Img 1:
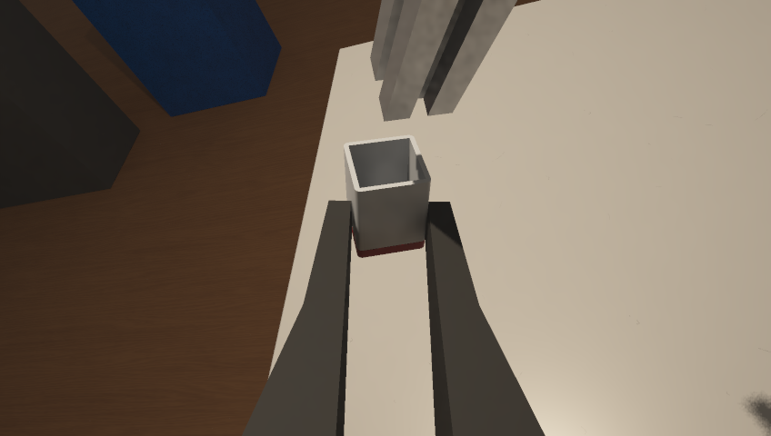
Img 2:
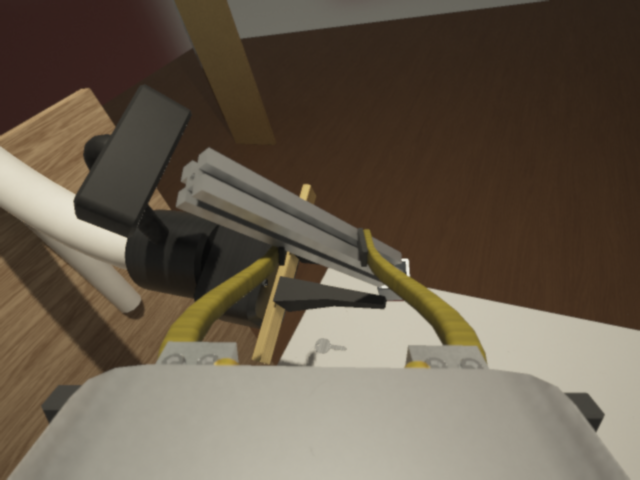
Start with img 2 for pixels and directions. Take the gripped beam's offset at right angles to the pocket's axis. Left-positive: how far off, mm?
1.2 mm
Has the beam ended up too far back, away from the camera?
No
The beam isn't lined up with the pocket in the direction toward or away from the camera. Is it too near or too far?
Too near
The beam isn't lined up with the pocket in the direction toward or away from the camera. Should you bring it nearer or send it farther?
Farther
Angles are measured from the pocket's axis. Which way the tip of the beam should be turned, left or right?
It should be turned to the left.
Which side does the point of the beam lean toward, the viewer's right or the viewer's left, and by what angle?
The viewer's right, 29°
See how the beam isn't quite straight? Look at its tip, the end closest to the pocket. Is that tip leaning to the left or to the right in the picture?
Right
